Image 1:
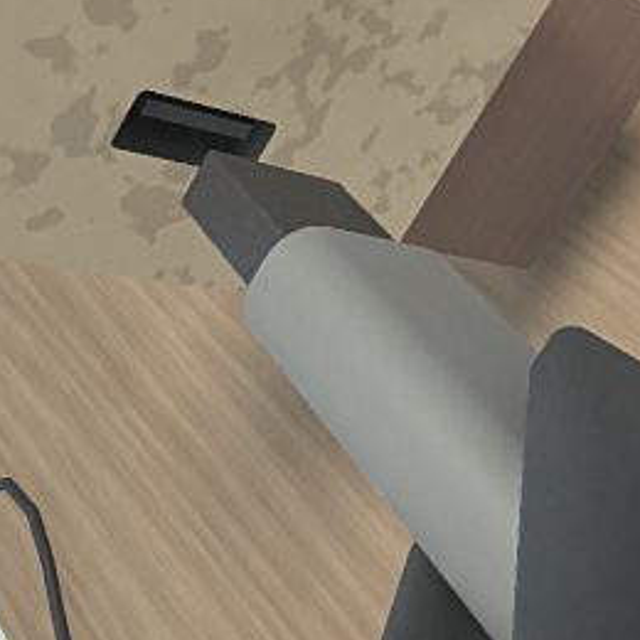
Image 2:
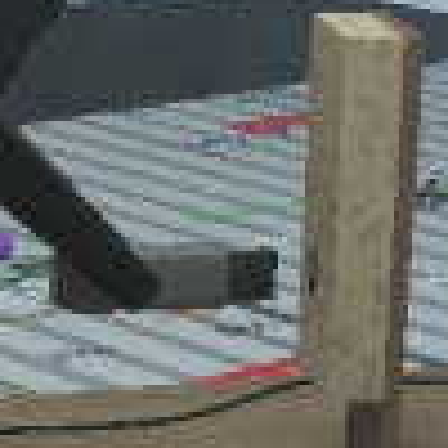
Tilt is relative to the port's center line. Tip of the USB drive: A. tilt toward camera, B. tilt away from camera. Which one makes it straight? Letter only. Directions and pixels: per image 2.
A
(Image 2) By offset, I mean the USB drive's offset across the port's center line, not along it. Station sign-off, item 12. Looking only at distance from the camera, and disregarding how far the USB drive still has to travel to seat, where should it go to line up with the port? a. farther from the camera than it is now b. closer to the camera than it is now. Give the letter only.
a
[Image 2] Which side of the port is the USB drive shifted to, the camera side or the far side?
The camera side, 1.4 mm.
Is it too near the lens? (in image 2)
Yes
